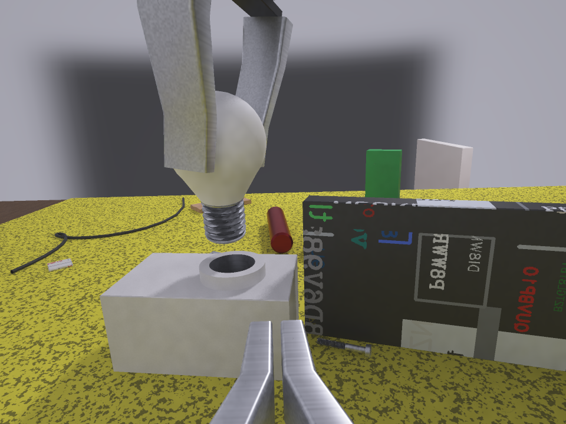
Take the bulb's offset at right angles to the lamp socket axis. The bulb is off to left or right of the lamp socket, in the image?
Left
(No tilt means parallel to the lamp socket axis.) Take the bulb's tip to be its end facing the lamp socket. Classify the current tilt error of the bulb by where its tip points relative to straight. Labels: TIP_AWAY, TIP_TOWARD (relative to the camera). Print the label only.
TIP_AWAY
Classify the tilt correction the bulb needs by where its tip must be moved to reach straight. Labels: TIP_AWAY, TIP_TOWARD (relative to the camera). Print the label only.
TIP_TOWARD
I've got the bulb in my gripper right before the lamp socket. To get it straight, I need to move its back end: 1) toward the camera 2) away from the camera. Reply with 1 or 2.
2
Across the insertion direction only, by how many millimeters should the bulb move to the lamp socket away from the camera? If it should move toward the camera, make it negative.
-16 mm
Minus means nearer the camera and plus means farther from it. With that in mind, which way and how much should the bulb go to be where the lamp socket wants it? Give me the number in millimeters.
-16 mm
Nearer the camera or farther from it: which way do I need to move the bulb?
Nearer the camera.
